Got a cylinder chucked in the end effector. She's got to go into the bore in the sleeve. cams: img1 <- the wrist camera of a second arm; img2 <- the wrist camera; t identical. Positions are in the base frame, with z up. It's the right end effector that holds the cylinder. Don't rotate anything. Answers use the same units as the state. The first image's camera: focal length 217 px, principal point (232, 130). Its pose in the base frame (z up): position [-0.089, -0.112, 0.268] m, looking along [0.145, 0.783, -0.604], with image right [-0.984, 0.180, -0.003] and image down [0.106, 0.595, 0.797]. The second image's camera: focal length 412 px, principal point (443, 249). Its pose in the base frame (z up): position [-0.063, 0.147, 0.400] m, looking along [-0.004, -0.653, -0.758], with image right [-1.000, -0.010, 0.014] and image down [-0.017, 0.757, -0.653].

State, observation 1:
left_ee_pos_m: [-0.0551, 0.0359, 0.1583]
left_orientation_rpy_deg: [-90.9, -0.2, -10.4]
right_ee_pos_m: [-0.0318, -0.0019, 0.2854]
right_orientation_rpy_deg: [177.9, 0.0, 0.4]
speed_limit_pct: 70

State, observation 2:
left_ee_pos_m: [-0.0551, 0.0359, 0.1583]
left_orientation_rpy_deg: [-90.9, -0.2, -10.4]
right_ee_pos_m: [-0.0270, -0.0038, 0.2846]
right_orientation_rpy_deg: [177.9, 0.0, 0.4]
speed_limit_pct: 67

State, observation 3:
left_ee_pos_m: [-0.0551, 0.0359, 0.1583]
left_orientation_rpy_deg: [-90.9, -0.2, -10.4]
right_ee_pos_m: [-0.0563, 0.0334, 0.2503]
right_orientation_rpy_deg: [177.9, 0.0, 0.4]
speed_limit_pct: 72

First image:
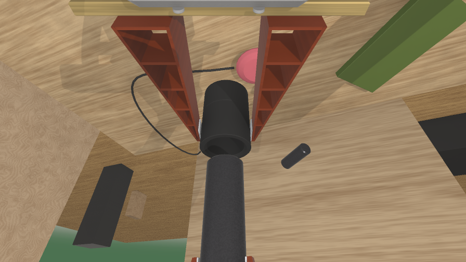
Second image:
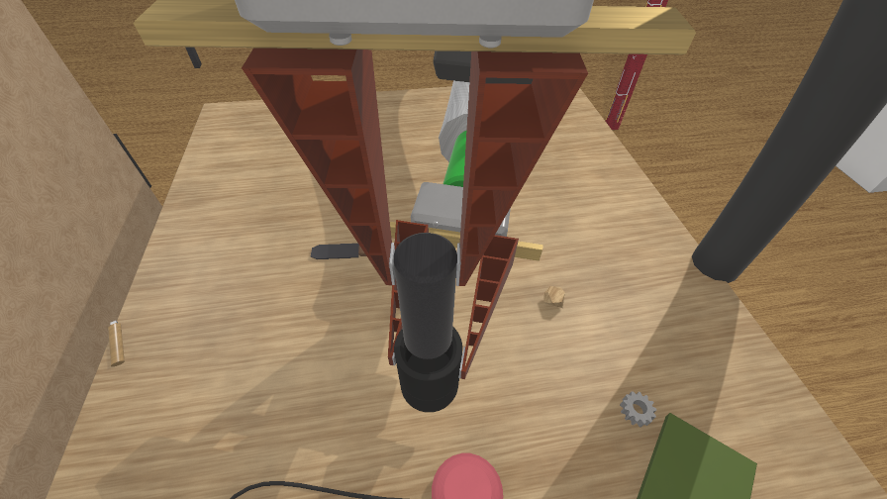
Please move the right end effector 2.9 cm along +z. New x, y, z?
[-0.0563, 0.0334, 0.2793]
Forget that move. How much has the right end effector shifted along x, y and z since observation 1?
[-0.0245, 0.0353, -0.0351]
